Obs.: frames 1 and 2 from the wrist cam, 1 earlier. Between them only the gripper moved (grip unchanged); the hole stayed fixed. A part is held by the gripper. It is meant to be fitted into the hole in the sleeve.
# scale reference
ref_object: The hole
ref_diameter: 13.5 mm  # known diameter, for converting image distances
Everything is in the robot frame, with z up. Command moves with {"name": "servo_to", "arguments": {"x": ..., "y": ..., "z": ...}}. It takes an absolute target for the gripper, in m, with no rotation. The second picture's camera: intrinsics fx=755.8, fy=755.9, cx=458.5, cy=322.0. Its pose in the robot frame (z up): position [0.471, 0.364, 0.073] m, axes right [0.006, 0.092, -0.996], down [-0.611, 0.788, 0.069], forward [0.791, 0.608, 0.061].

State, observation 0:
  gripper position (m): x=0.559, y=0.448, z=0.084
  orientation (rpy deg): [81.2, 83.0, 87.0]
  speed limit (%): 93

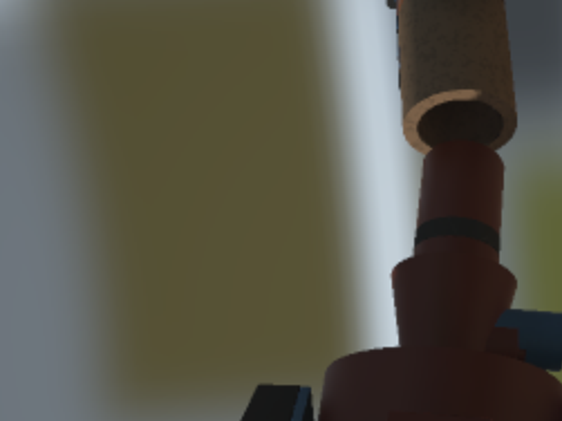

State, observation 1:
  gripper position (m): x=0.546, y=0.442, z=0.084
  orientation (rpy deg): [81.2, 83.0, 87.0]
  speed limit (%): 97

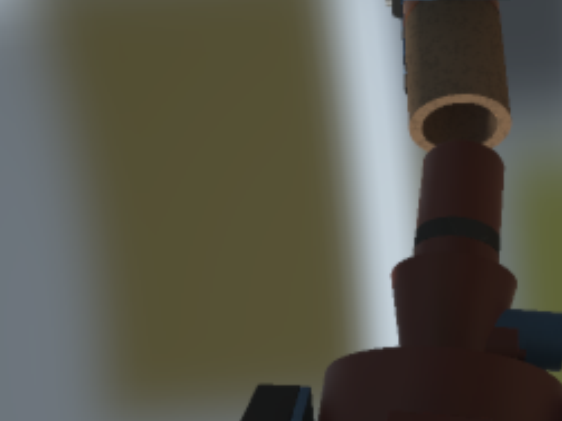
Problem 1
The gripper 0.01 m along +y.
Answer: {"name": "servo_to", "arguments": {"x": 0.546, "y": 0.452, "z": 0.084}}
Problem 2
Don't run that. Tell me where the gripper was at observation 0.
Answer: x=0.559, y=0.448, z=0.084
